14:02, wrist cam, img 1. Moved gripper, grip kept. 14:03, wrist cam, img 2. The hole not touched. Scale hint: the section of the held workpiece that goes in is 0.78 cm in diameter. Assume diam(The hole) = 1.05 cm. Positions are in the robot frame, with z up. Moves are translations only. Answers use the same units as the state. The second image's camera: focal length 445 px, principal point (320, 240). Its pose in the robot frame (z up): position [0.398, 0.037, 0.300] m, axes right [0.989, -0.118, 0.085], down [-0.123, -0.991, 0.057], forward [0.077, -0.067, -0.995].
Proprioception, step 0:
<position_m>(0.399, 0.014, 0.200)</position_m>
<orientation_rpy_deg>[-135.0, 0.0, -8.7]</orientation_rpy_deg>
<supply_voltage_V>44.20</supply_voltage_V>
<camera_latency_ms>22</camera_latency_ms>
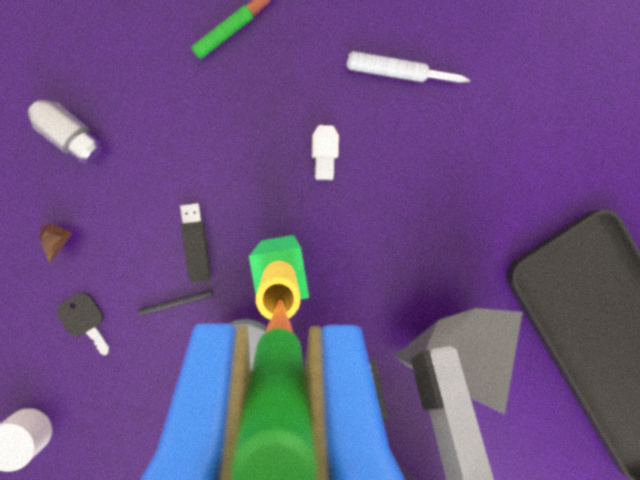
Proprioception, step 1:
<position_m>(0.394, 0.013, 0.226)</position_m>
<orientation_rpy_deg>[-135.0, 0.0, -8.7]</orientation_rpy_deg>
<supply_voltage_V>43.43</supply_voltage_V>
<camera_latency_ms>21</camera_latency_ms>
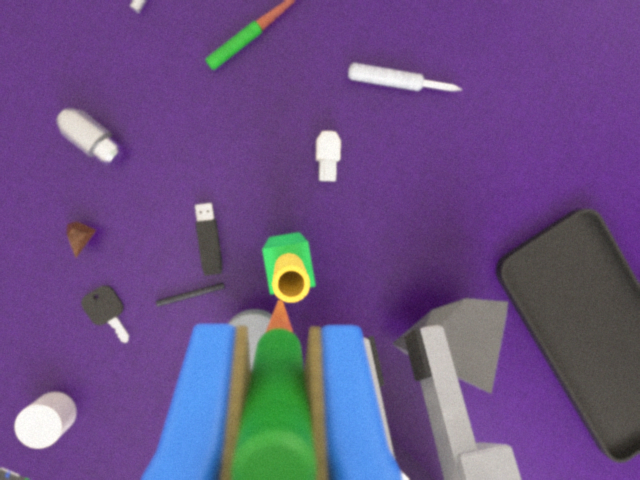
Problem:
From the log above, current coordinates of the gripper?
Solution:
(0.394, 0.013, 0.226)
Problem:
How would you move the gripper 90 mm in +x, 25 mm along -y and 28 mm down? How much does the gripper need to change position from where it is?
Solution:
(0.090, -0.025, -0.028)
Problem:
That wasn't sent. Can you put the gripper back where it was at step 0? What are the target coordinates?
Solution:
(0.399, 0.014, 0.200)
